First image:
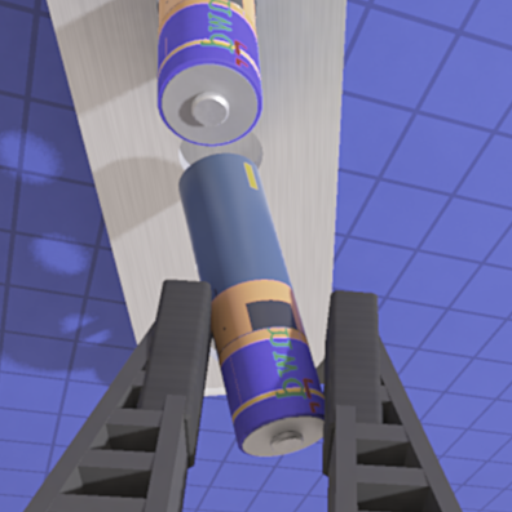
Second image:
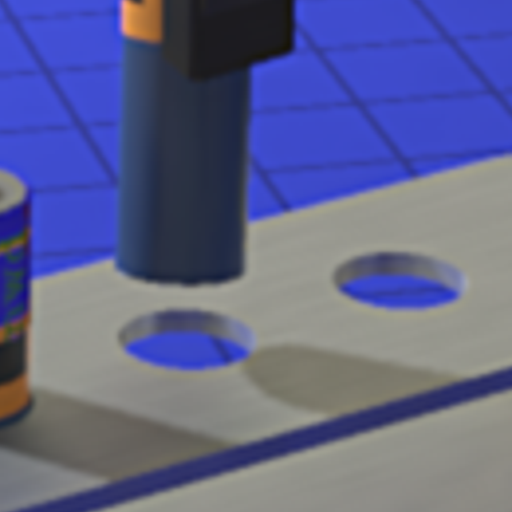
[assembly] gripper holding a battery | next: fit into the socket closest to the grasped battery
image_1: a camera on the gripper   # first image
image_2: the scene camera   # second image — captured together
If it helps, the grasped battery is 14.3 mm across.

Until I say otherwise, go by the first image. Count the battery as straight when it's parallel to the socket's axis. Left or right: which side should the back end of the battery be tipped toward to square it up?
Left
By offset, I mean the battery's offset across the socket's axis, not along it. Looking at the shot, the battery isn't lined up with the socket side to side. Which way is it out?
Left
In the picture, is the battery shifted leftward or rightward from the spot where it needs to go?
It's shifted leftward.
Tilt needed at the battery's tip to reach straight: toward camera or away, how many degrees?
Away, 7°
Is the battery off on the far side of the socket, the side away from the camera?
No
